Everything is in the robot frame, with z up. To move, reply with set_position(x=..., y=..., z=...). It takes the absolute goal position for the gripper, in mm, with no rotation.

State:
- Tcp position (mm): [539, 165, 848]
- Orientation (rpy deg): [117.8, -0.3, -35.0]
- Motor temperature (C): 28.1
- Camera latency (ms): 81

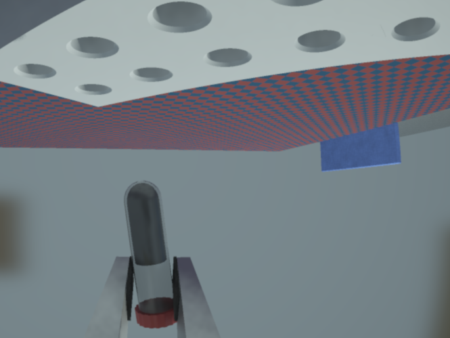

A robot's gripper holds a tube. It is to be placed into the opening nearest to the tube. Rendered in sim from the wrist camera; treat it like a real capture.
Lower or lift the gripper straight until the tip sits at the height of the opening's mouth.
set_position(x=539, y=165, z=806)

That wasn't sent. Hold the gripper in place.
set_position(x=539, y=165, z=848)
